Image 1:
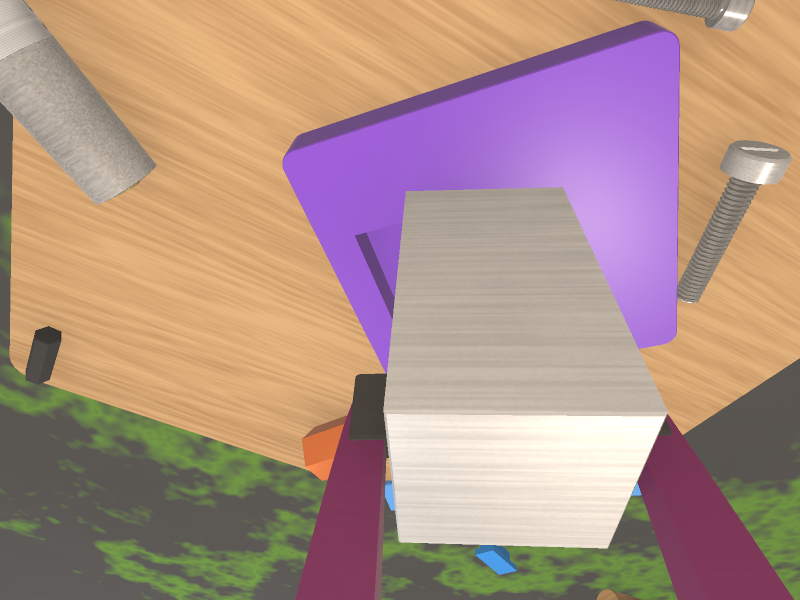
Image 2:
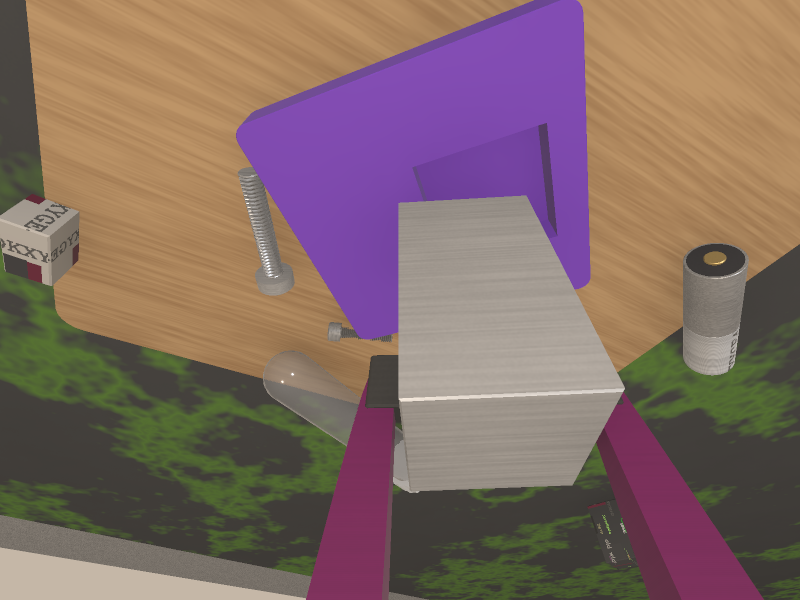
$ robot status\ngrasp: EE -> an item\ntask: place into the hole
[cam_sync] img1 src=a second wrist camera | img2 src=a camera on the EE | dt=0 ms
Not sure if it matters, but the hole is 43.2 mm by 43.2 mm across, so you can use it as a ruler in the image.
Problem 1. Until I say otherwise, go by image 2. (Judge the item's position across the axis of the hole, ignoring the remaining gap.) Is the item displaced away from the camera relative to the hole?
Yes
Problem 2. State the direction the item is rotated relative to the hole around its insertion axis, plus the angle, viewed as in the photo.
clockwise, 15.4°
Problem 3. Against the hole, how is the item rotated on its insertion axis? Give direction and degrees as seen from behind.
Clockwise 15.4°
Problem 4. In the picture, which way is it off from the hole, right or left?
left
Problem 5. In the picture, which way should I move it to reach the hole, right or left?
right
